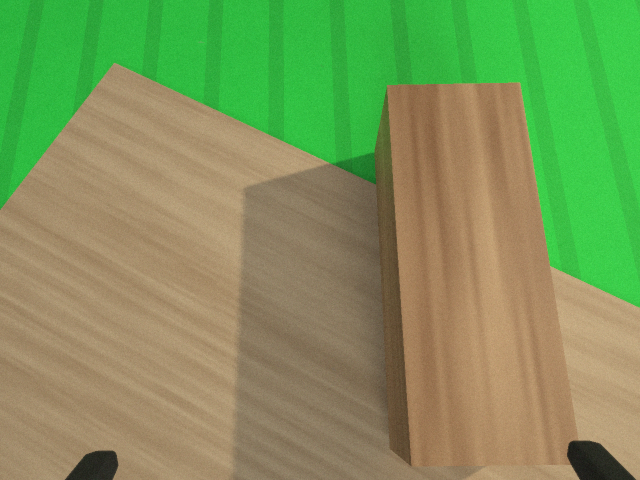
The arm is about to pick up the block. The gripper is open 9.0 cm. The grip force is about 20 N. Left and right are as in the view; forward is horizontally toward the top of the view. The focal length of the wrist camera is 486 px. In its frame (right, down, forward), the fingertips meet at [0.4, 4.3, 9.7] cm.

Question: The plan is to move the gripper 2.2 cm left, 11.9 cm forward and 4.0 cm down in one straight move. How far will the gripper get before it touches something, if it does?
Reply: About 8.3 cm

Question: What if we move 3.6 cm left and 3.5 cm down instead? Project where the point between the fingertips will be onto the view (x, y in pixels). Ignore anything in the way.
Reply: [204, 439]

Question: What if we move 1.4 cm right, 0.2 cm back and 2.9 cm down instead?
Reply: [394, 452]

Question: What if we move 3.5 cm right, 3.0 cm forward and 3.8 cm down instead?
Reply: [455, 330]
